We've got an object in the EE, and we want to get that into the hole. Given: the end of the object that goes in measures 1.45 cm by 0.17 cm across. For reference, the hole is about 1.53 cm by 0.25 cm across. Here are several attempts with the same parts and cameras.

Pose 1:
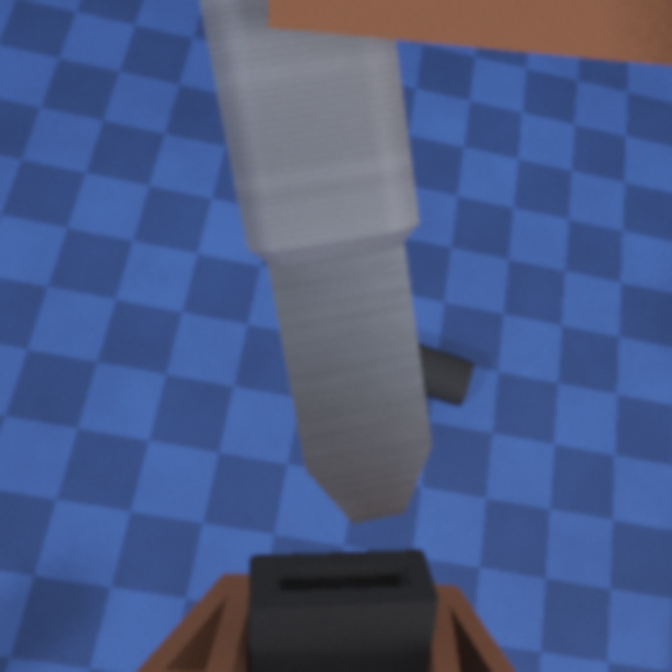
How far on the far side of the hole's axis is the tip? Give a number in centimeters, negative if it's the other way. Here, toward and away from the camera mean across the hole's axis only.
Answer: -0.3

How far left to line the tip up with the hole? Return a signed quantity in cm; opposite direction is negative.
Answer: +0.4

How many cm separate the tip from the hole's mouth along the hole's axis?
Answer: 1.1 cm

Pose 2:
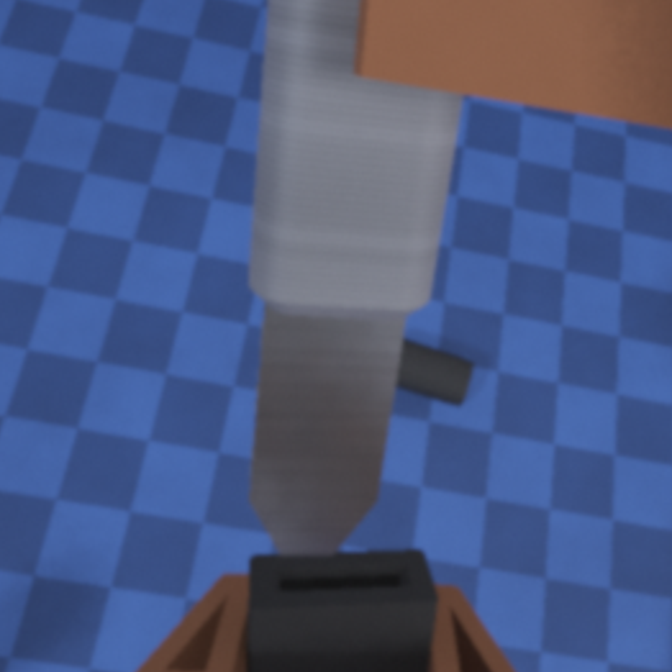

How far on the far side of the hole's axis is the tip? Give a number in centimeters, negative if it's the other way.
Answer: -0.4

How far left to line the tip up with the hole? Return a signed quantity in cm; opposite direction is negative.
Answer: -0.4

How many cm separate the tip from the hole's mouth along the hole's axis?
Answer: 0.7 cm

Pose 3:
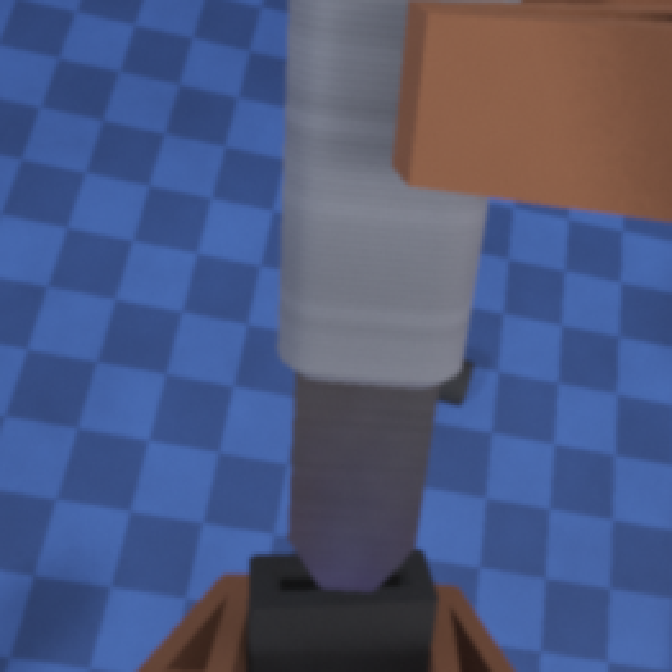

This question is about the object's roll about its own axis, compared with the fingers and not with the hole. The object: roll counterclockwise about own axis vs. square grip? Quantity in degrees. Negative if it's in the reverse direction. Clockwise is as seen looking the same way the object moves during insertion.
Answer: -16

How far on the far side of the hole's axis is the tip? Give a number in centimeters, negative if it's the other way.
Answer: -0.4

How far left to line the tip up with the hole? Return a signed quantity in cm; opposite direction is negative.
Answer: +0.1

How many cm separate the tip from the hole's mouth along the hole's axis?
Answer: 0.2 cm

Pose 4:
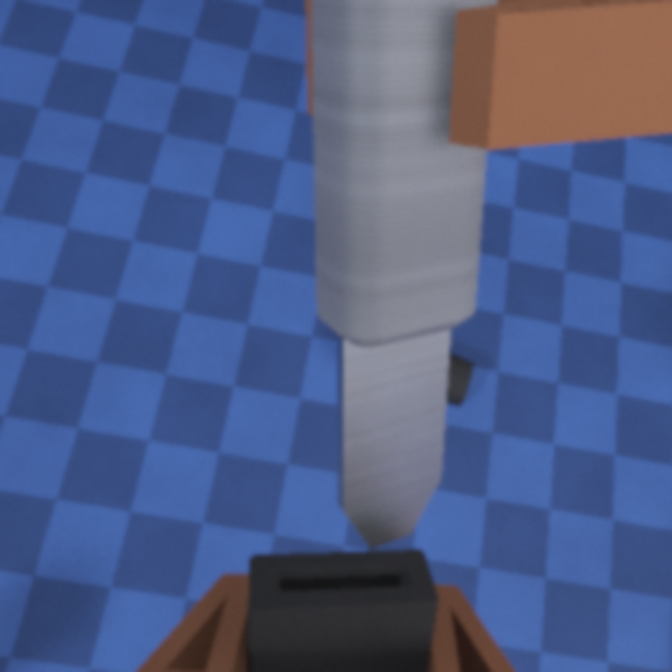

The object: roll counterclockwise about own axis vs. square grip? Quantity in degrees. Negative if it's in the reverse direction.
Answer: -21

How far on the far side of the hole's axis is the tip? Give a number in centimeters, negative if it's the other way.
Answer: +0.8

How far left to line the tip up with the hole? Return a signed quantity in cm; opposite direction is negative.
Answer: +0.6

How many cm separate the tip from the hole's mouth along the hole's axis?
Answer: 0.0 cm

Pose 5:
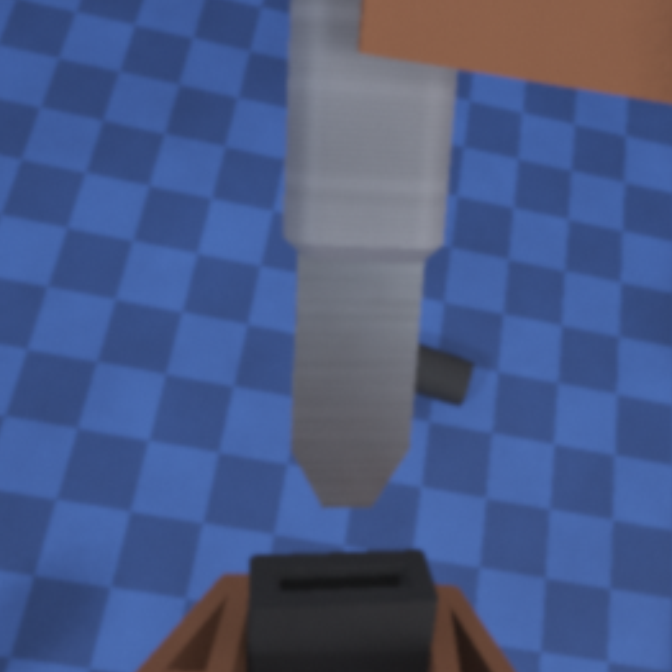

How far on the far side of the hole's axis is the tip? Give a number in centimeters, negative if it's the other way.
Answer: +0.3

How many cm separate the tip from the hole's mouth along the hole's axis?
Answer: 0.8 cm

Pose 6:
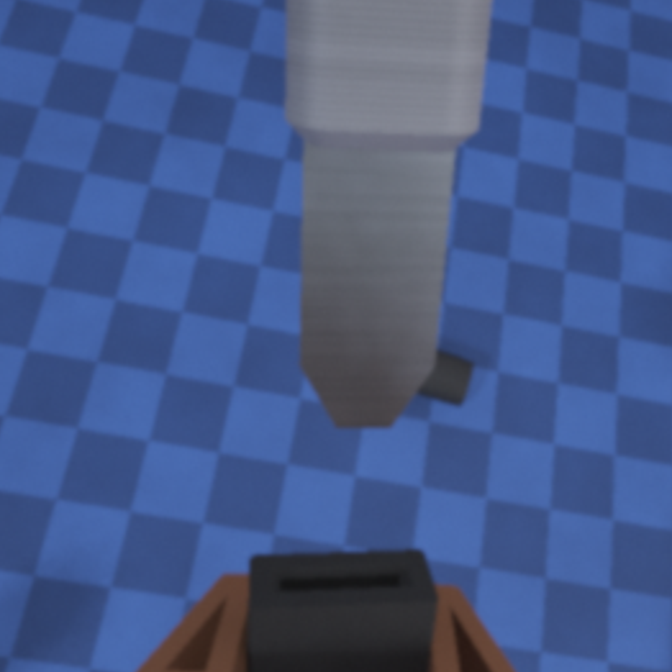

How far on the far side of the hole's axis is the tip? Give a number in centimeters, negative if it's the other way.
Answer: -0.3

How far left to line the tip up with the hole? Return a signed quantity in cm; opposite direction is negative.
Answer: +0.1

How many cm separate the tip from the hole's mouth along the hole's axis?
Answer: 2.3 cm

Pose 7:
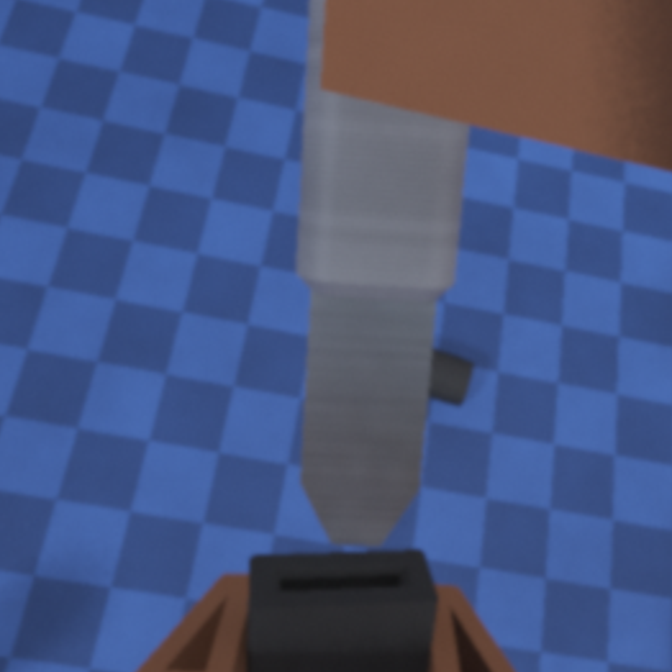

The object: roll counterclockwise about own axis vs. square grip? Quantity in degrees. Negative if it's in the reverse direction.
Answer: +25

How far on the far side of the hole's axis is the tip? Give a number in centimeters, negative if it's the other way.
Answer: +0.1

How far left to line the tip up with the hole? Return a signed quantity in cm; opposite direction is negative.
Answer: +0.1

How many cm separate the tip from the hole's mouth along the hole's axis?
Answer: 0.4 cm

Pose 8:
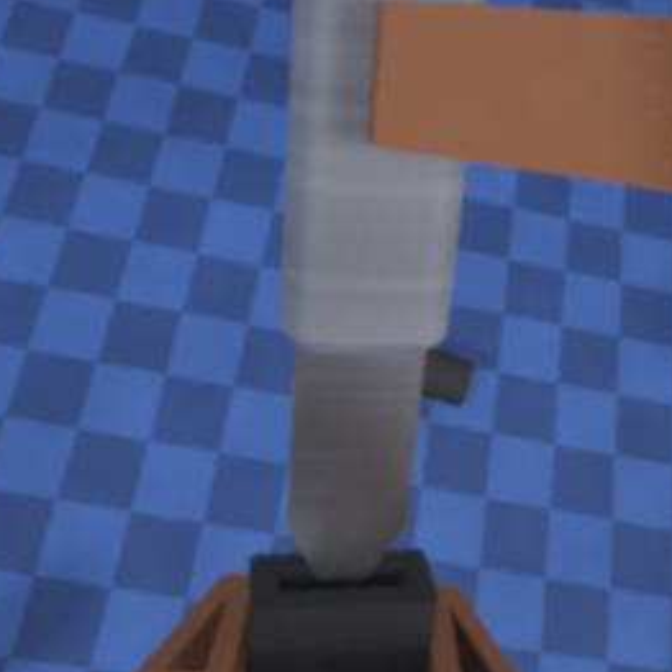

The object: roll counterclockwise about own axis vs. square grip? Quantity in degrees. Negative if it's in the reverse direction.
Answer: 0

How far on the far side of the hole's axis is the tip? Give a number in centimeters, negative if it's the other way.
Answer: 0.0

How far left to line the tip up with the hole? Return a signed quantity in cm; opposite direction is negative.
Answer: 0.0

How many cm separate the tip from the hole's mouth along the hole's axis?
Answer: 0.0 cm
